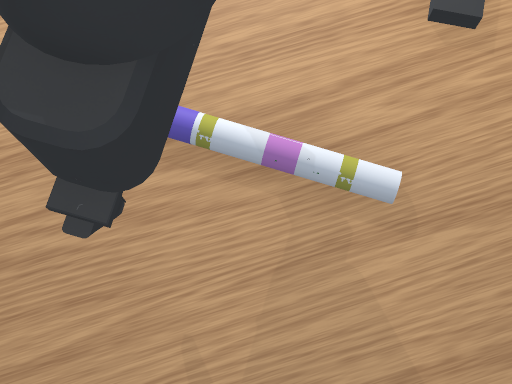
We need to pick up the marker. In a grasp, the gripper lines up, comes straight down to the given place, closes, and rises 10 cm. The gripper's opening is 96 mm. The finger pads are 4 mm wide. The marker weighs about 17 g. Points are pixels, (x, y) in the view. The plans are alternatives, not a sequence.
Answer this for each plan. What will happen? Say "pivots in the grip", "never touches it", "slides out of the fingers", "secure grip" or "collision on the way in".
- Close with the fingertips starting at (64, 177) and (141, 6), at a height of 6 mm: never touches it
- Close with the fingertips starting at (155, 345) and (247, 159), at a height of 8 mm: collision on the way in
